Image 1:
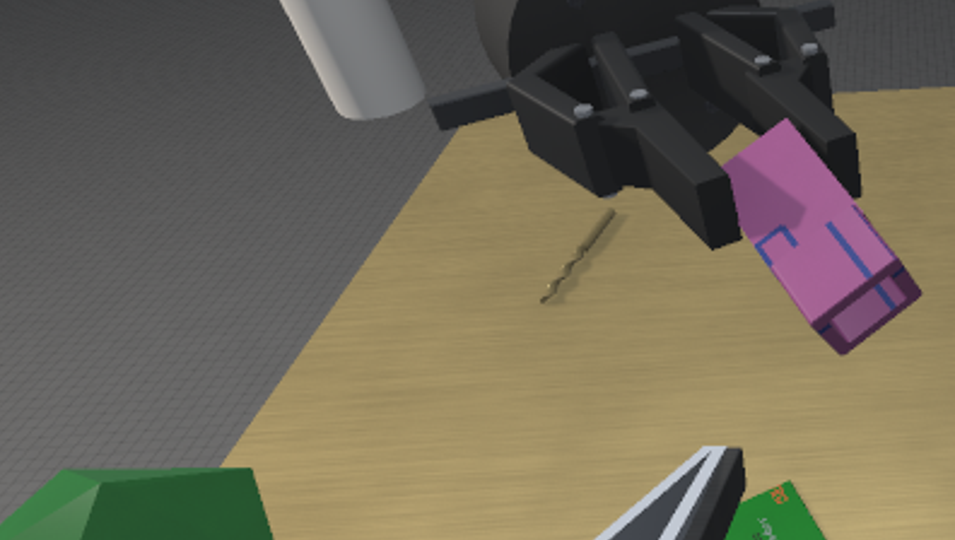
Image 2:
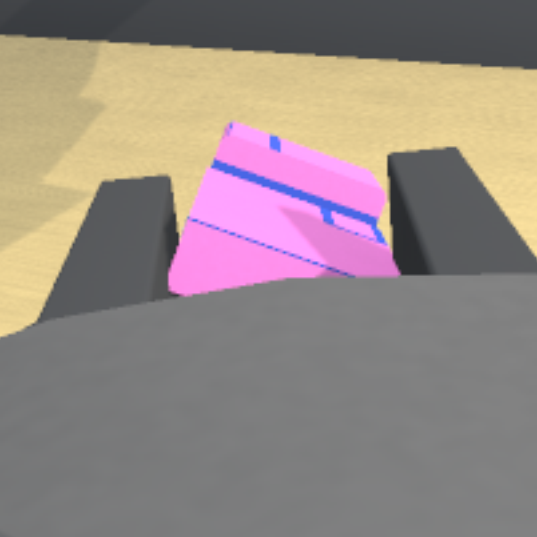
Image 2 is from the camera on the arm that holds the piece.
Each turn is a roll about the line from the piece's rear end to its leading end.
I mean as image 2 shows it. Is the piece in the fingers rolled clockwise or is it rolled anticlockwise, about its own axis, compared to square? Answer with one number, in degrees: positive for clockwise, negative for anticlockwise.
26
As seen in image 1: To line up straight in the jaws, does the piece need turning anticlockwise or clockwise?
Clockwise
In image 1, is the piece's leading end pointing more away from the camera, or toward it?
Toward
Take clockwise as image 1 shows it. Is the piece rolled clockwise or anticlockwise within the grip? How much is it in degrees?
26 deg anticlockwise
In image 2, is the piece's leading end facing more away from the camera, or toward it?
Away
